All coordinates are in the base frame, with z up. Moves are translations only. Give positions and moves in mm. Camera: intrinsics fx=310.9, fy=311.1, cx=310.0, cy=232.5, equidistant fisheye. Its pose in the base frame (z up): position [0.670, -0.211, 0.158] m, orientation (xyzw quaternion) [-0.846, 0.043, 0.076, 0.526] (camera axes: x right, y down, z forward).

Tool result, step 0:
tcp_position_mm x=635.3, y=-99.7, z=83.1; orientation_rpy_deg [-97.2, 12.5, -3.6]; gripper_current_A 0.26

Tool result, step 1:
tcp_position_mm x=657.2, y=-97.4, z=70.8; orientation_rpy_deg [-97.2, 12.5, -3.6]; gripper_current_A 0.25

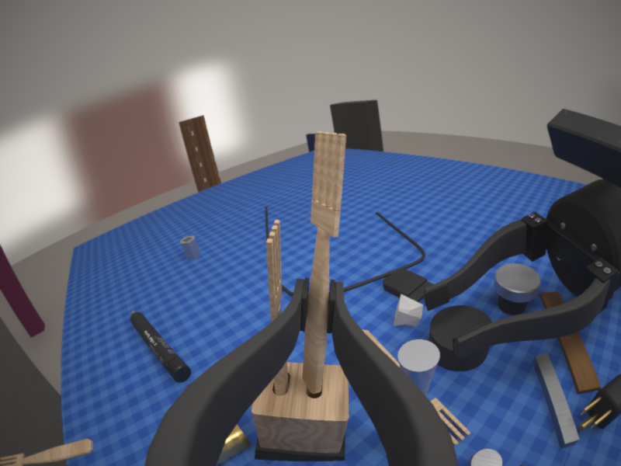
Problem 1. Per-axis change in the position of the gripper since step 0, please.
x=21.9, y=2.3, z=-12.3
